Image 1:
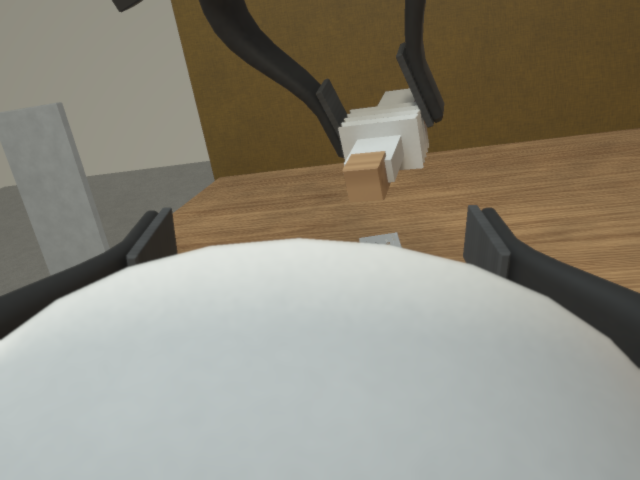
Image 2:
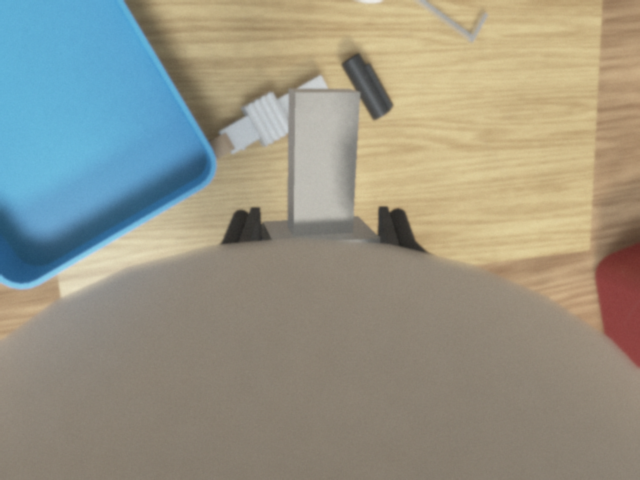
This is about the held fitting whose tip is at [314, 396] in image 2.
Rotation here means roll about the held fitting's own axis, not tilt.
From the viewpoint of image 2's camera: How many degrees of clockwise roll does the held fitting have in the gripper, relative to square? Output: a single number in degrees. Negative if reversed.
-15

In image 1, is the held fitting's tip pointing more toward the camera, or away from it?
toward

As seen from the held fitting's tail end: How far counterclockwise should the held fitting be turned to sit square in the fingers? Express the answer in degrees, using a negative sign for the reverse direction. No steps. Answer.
-15
